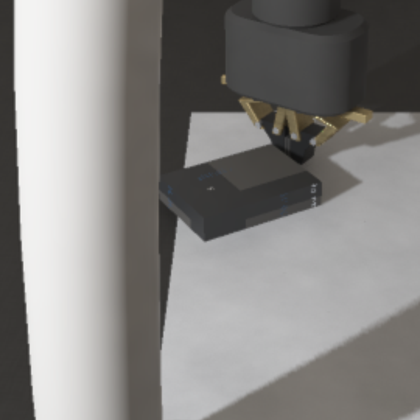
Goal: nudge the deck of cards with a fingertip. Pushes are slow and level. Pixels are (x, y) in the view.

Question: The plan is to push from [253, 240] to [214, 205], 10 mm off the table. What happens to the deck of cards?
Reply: It slides, and turns clockwise by about 30° (seen from above).
